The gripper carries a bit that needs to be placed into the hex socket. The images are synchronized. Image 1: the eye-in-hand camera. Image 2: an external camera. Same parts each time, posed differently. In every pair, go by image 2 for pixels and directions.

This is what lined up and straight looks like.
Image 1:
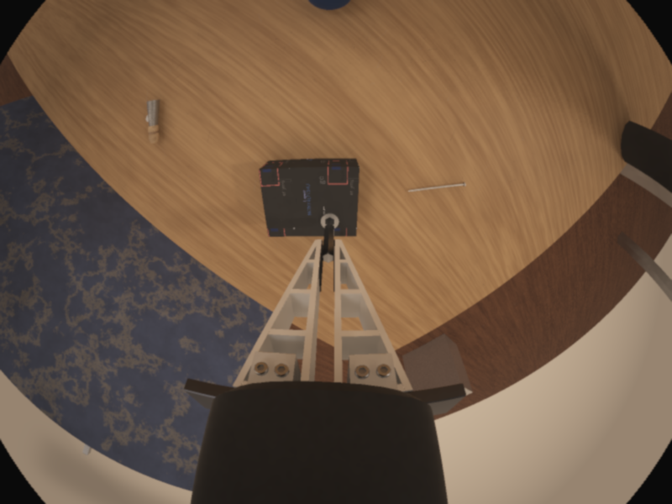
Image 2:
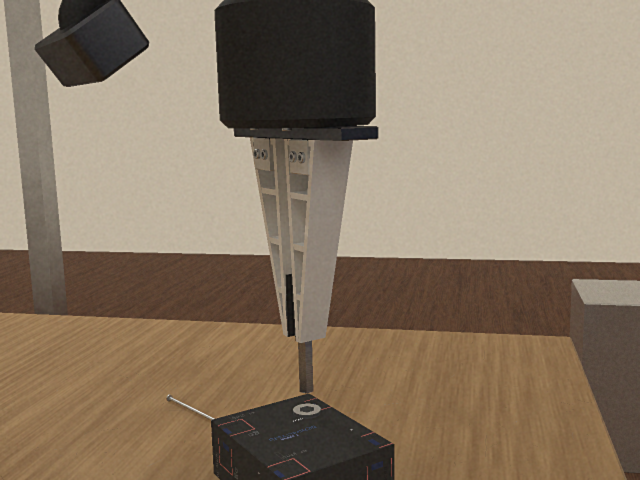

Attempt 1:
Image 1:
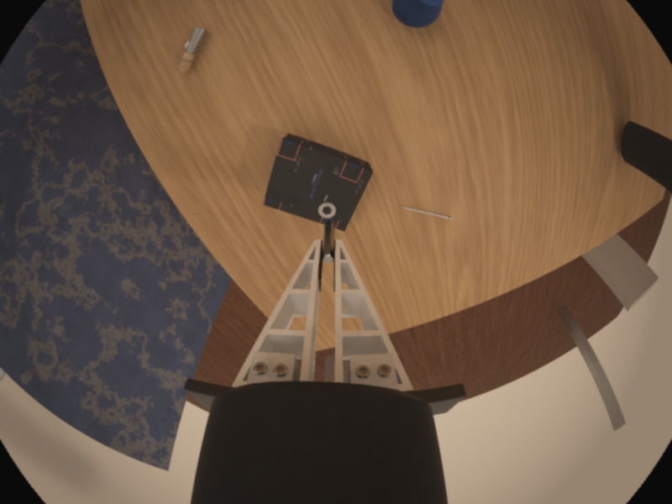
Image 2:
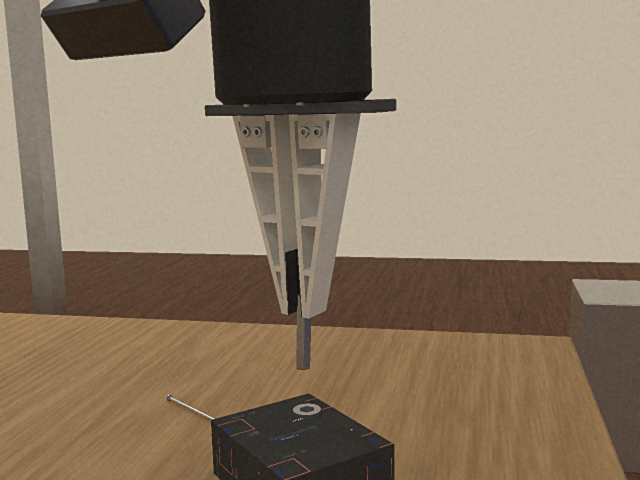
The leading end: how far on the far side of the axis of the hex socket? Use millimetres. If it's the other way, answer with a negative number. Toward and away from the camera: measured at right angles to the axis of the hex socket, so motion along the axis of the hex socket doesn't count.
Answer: 2.1
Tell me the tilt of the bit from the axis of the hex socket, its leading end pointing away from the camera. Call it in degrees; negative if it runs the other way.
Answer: -4.1
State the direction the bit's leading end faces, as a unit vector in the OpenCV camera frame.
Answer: [-0.03, 0.99, 0.11]
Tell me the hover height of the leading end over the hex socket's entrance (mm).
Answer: 23.3 mm
